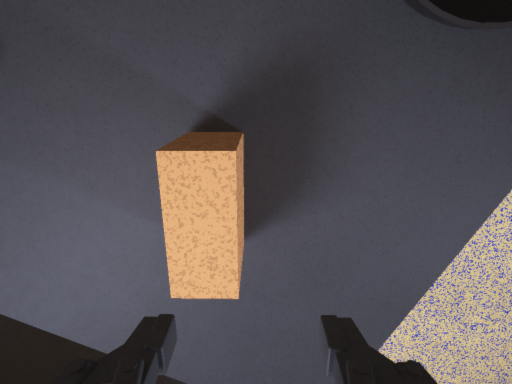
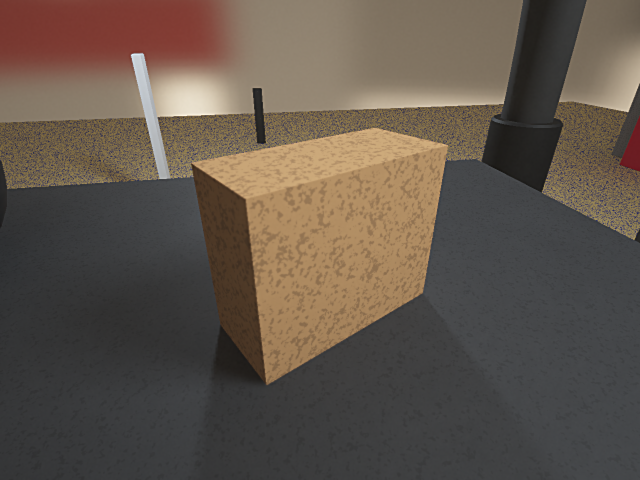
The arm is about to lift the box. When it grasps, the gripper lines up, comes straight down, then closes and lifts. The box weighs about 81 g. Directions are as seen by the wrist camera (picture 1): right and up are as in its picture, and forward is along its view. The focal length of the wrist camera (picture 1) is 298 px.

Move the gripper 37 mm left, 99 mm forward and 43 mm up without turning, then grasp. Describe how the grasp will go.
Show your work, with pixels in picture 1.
Open fingertips: [161, 200] and [235, 200]
Their height above the table: 42 mm
Way in: a finger hits the box at [232, 213].
Answer: A finger hits the box on the way in.

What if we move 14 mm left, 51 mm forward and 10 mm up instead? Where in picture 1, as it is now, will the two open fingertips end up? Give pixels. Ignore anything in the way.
[175, 264] and [272, 265]
